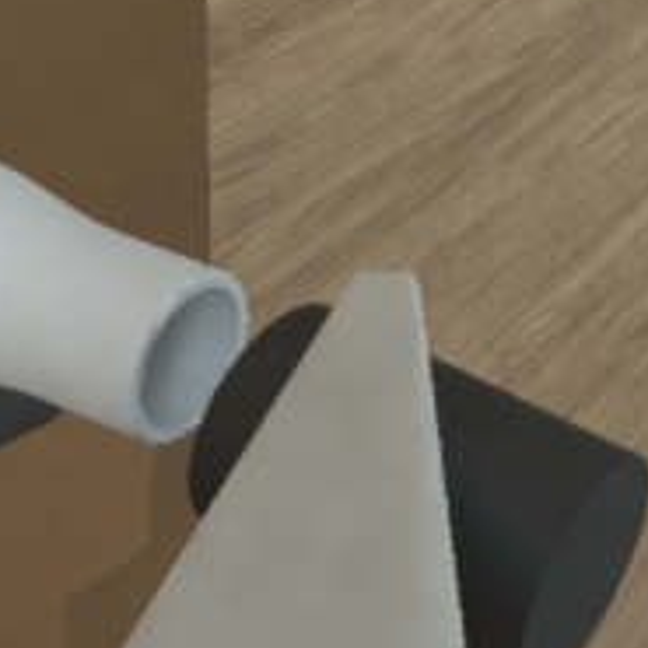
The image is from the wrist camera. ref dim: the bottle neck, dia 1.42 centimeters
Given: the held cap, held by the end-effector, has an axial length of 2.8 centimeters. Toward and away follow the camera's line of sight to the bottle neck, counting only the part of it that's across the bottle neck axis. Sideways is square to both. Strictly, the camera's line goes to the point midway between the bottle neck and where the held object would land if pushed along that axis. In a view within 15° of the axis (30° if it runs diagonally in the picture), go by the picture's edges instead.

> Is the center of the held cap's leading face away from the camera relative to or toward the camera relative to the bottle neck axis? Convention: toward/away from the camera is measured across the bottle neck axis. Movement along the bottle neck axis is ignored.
Toward
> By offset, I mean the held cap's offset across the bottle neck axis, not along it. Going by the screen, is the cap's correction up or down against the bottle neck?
The correction is up on the screen.
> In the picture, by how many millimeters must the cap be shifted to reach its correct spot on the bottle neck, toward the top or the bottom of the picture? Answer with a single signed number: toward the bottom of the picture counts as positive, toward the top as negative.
-1.6 mm
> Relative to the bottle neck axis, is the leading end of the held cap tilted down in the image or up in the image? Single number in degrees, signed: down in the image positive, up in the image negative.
-5
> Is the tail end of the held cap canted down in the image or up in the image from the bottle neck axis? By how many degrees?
Down, 5 degrees
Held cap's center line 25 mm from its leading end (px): (547, 553)
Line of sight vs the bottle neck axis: 58 degrees
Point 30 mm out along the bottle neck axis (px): (519, 486)
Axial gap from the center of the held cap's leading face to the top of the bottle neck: 10.0 mm
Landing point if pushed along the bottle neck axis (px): (162, 369)
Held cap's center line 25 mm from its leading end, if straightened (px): (556, 525)
